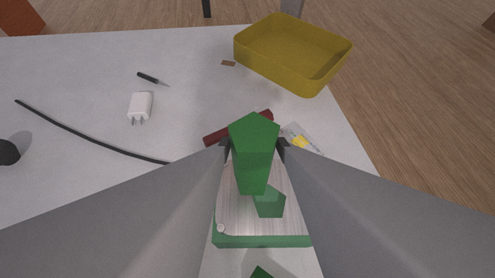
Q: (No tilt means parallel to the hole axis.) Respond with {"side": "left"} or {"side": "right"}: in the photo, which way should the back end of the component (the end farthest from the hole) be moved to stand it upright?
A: {"side": "right"}
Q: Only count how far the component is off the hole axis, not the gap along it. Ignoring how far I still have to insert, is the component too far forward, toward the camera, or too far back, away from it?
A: It's too far back.
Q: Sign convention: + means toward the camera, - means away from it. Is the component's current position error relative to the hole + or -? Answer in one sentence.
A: The error is -.
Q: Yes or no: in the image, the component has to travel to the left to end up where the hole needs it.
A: No
